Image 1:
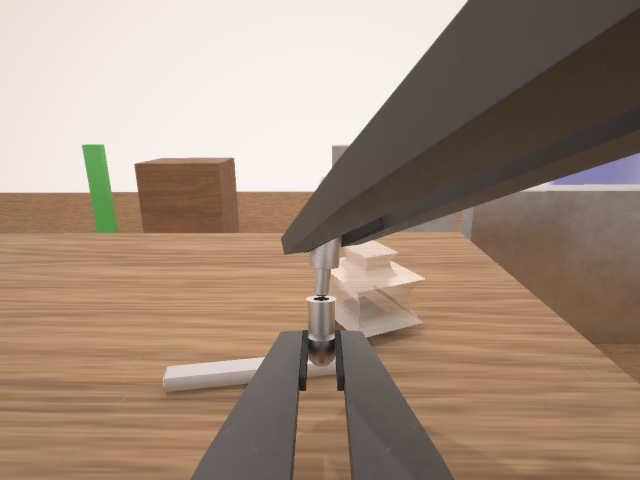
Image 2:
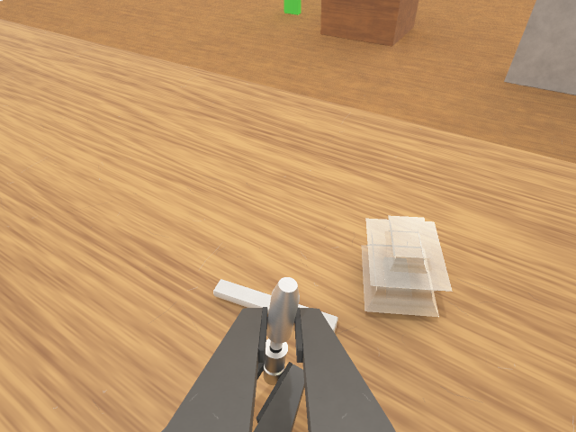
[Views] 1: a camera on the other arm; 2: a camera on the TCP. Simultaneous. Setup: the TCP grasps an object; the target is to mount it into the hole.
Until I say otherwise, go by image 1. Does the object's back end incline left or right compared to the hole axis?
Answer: Right

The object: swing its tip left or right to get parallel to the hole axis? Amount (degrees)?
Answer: 5.3 degrees right

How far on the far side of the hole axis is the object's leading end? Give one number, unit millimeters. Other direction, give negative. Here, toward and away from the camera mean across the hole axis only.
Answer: 0.1

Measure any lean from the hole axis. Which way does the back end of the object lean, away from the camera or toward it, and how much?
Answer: Toward the camera, 3.0 degrees.

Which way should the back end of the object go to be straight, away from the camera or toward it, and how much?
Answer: Away from the camera, 3.0 degrees.
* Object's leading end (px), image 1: (321,295)
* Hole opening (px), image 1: (321,299)
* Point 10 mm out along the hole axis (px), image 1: (321,271)
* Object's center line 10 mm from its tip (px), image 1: (323,268)
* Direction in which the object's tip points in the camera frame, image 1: [-0.09, 0.99, 0.14]
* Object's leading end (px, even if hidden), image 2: (275,345)
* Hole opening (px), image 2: (275,347)
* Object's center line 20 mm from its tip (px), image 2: (281,319)
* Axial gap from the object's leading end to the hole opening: 1.4 mm
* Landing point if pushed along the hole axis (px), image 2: (275,347)
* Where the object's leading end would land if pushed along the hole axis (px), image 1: (321,298)

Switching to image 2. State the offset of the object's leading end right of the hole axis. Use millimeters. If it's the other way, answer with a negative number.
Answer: 0.0
